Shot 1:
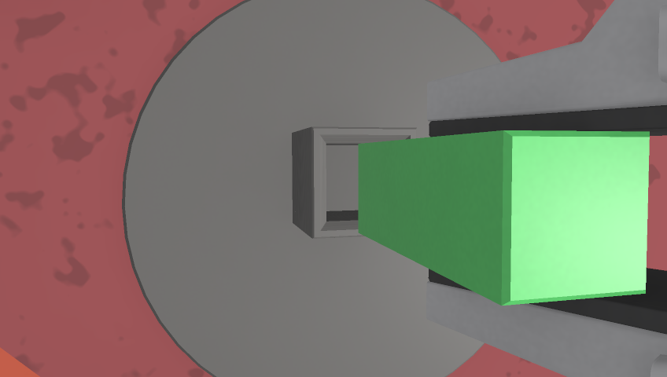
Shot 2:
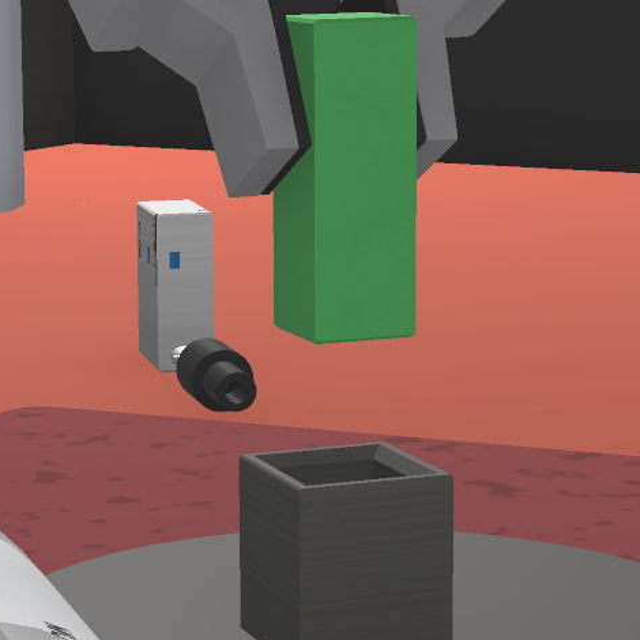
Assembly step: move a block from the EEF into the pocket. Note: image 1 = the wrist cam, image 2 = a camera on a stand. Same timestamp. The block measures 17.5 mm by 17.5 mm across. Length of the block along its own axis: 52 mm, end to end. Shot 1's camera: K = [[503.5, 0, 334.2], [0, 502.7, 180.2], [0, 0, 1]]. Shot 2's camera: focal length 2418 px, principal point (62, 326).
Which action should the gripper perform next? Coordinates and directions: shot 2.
It's lined up and straight, so slide it straight in.
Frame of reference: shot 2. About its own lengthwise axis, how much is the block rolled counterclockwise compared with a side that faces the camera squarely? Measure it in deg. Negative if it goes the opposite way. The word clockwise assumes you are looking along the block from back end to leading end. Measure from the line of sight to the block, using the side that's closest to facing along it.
23
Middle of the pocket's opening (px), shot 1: (366, 182)
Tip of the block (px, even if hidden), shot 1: (399, 187)
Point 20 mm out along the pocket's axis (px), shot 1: (395, 186)
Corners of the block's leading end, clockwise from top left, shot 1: (360, 146), (436, 146), (436, 226), (360, 229)
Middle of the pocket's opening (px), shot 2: (344, 464)
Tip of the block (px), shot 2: (343, 332)
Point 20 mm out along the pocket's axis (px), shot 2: (343, 345)
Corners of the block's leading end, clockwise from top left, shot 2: (278, 328), (369, 321), (410, 337), (317, 344)
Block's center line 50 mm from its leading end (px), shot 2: (343, 25)
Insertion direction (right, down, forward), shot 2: [0.02, 0.98, 0.17]
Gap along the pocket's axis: 22.1 mm
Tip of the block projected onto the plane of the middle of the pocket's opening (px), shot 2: (344, 464)
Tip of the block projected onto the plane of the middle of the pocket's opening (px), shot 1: (366, 182)
